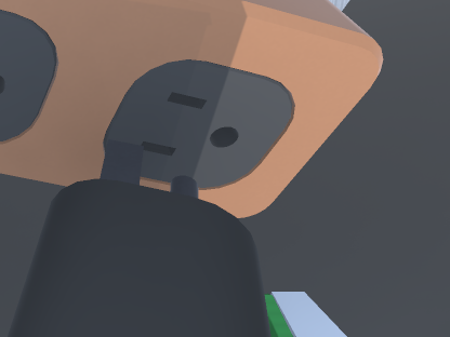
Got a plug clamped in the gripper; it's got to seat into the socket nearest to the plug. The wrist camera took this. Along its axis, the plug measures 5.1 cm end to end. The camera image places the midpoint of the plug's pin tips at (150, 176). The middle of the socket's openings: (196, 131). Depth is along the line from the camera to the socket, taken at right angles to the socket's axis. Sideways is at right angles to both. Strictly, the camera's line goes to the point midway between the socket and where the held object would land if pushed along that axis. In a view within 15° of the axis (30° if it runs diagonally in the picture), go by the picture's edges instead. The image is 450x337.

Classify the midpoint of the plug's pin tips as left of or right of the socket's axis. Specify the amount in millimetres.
10.7 mm left
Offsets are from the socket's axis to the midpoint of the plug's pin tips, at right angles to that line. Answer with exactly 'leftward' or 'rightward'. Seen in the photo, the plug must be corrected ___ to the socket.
rightward
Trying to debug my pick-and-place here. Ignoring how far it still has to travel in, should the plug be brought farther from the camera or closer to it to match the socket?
Closer
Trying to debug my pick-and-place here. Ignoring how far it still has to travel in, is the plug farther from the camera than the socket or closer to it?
Farther
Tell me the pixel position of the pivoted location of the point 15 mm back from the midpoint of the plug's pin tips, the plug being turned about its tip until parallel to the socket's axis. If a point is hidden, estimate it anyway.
(173, 253)
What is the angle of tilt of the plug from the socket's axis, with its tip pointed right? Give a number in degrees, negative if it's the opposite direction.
14
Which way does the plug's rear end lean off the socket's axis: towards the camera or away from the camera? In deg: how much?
11 degrees towards
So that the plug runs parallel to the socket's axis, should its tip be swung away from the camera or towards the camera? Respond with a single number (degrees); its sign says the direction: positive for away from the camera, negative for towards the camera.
-11
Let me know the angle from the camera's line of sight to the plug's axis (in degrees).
43
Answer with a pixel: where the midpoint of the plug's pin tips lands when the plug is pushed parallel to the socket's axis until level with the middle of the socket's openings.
(143, 151)
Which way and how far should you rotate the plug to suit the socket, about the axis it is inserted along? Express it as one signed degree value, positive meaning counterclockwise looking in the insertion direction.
-17°
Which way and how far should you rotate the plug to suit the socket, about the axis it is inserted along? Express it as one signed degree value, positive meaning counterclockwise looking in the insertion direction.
-17°
